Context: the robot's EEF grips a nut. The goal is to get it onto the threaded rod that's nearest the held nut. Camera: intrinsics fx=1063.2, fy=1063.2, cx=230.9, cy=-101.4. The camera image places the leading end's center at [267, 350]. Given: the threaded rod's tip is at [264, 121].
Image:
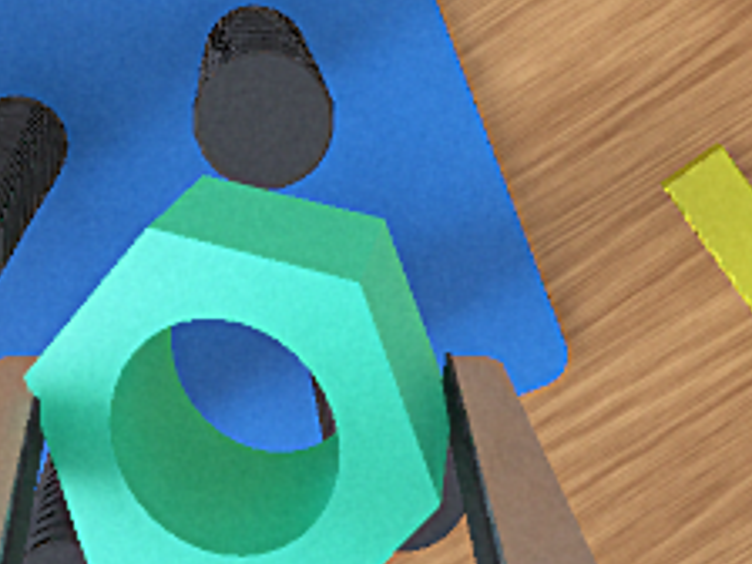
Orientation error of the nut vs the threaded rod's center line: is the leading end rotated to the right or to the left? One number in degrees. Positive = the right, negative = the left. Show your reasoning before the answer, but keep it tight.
Leading end at [267, 350]
20 mm back along its center line: [222, 435]
If it were straight, that would be at [273, 436]
The difference has a component of 51.4 px to the left
At about 9.83 px/mm, that's 51.4 / 9.83 = 5.2 mm
Its back end leans asin(5.2 / 20) = 15° that way, so its leading end points to the right
Answer: 15

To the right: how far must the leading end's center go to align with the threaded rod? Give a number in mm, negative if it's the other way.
2.9

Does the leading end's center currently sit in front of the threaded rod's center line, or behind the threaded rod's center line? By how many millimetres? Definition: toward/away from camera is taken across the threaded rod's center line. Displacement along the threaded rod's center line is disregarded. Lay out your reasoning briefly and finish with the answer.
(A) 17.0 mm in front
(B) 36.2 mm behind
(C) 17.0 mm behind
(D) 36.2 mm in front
Leading end at [267, 350], threaded rod at [264, 121]
Gap along the axis ≈ 46.9 mm
Pushed straight on, it lands at [257, 226]
Its miss has a component of 103.3 px away from the viewer
Scale that way ≈ 6.07 px/mm
Offset = 103.3 / 6.07 = 17.0 mm
Answer: C

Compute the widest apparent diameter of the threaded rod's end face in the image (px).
132 px

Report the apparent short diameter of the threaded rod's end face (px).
131 px

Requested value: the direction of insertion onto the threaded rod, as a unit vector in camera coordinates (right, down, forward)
[0.00, -0.01, 1.00]

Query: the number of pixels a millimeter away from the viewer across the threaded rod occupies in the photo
6.1

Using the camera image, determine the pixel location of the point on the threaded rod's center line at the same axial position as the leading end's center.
[276, 207]
